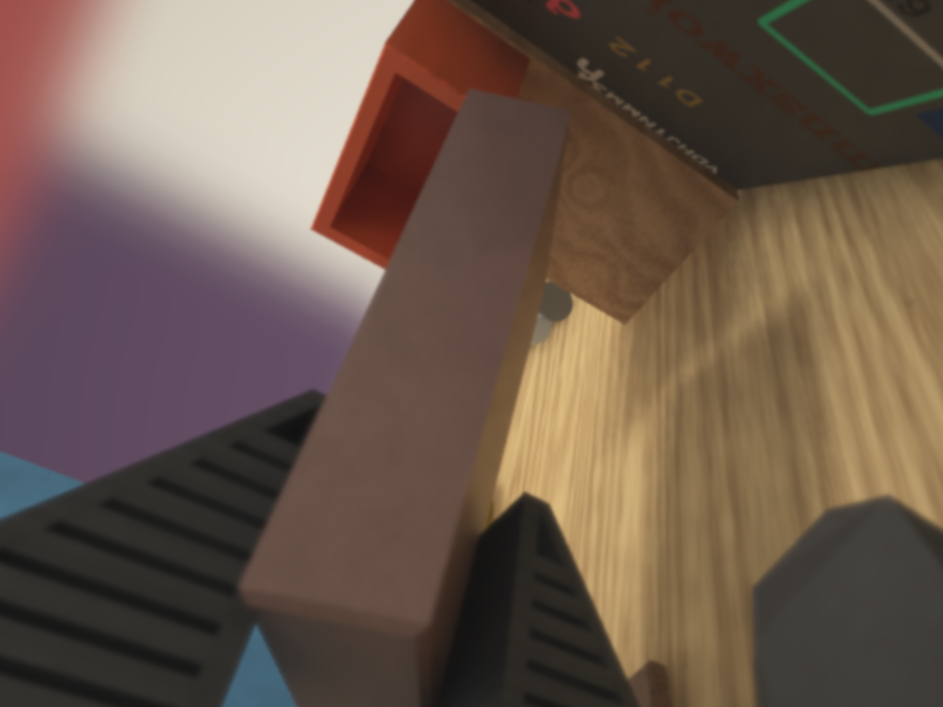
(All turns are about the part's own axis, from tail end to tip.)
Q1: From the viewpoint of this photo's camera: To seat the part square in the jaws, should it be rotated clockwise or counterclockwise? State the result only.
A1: Clockwise

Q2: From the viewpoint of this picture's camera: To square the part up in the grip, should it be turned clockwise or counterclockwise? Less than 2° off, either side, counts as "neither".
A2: Clockwise

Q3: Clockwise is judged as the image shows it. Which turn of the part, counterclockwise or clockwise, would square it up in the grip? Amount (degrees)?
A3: Clockwise, 25°
